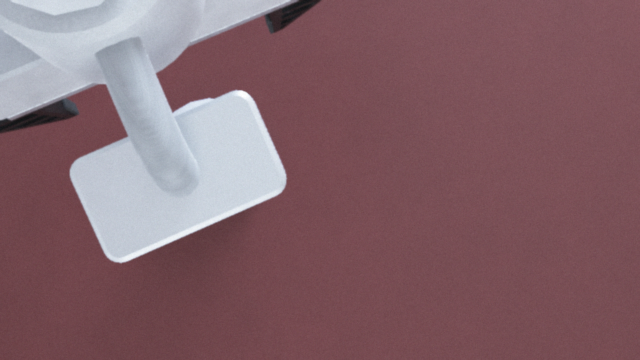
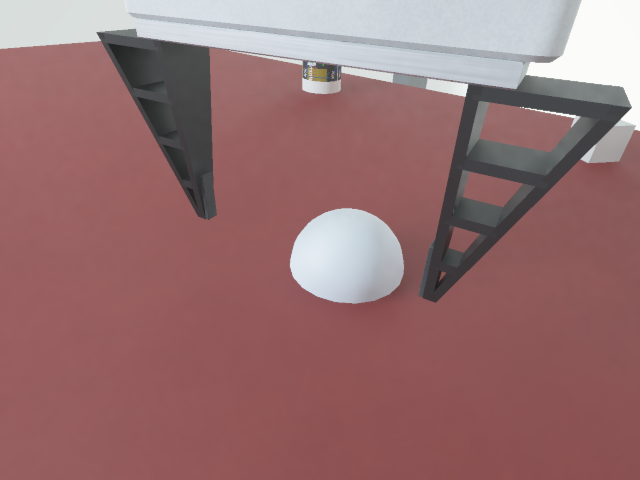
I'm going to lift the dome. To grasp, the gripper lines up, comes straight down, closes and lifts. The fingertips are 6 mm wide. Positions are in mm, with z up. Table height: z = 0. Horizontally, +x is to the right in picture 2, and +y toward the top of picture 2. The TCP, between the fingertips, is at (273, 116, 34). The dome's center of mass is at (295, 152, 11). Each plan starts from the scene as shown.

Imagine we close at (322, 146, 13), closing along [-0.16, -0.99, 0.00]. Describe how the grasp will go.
A finger catches its edge, and pushes it aside.

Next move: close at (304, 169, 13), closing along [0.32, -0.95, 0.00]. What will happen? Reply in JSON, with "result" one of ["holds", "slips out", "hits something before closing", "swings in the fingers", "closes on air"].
{"result": "slips out"}

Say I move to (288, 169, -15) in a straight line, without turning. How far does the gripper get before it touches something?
About 52 mm
